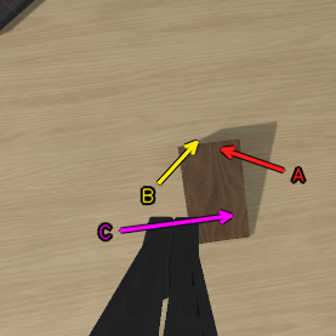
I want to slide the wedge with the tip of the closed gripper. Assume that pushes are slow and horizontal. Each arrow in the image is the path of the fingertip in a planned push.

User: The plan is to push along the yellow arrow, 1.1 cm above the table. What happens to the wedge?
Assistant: It slides, and turns clockwise by about 30° (seen from above).
